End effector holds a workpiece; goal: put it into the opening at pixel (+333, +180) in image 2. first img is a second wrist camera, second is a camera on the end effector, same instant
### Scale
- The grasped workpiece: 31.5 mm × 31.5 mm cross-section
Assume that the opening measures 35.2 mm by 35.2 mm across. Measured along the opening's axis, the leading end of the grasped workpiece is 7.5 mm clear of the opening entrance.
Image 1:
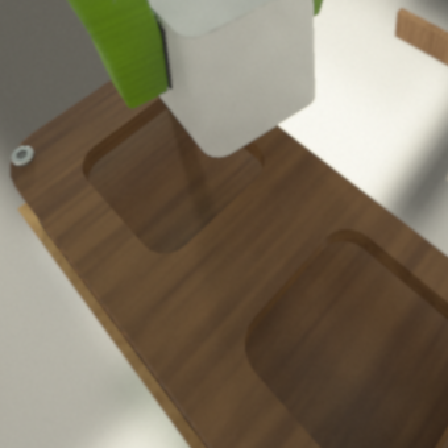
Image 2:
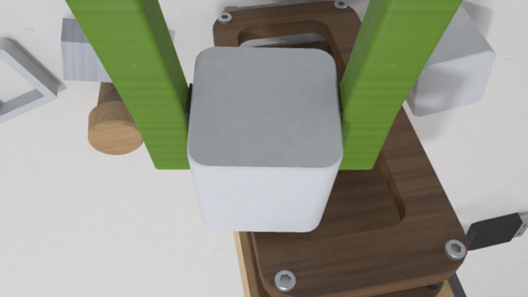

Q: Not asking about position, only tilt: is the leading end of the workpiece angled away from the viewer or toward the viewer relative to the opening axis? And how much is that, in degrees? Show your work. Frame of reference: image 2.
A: If it were straight, the workpiece would be seen about 34° from end-on
It's seen about 27° from end-on
Its rear end leans 34 - 27 = 7° toward the viewer, so its leading end points away from the viewer
=> 7° away
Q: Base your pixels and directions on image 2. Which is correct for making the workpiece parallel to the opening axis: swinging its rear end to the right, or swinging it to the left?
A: left
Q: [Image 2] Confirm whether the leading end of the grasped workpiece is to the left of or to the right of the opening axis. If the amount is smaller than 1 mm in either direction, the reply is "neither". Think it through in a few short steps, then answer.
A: Leading end at (261, 177), opening at (333, 180)
Gap along the axis ≈ 7.5 mm
Pushed straight in, it lands at (261, 192)
Its miss has a component of 70.2 px to the left
Scale that way ≈ 3.47 px/mm
Offset = 70.2 / 3.47 = 20.2 mm
=> left
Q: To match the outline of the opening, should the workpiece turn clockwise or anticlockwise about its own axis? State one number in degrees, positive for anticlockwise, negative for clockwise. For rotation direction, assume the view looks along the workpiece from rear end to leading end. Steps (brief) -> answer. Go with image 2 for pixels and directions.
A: Across its leading end, its midline runs from (205, 176) to (316, 178)
Matched to the opening, that would run from (205, 186) to (315, 168)
So it's rolled about 11° clockwise
=> 11
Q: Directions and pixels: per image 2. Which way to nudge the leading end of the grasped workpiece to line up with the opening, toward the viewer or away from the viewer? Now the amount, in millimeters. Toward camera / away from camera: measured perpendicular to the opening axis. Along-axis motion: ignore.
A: 7.0 mm away
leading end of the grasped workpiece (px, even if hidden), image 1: (234, 92)
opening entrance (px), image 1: (172, 161)
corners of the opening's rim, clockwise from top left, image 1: (71, 162), (180, 82), (275, 160), (162, 266)
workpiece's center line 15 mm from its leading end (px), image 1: (226, 47)
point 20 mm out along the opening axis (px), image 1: (162, 112)
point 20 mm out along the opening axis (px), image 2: (342, 137)
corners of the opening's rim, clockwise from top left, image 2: (262, 142), (371, 126), (412, 223), (287, 245)
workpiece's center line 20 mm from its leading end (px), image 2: (263, 140)
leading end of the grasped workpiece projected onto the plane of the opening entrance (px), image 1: (234, 110)
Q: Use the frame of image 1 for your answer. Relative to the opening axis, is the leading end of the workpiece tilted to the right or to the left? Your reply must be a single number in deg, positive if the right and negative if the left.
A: 4
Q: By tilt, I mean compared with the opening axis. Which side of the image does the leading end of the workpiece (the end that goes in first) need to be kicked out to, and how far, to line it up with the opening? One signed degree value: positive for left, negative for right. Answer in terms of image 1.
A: 4°
